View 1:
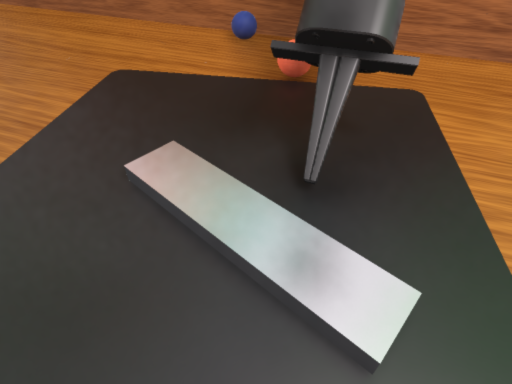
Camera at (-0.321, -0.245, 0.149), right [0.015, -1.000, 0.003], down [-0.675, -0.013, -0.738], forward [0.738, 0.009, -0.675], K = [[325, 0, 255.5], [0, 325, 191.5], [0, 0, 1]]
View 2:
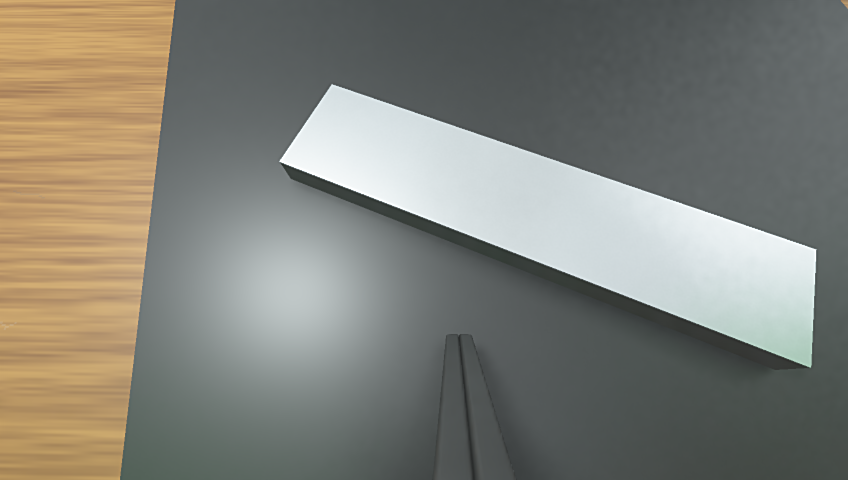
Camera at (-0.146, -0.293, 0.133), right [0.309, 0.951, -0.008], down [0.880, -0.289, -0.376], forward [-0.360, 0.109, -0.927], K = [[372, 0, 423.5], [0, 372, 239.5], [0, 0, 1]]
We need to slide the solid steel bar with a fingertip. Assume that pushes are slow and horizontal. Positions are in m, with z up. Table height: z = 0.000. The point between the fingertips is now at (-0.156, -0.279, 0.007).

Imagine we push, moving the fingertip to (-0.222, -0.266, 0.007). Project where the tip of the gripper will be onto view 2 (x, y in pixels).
(432, 168)

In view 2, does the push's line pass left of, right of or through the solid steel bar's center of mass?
Left of it

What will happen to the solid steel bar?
It slides, and turns clockwise by about 15° (seen from above).

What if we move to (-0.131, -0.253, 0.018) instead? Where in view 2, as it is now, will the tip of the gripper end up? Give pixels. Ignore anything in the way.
(578, 395)
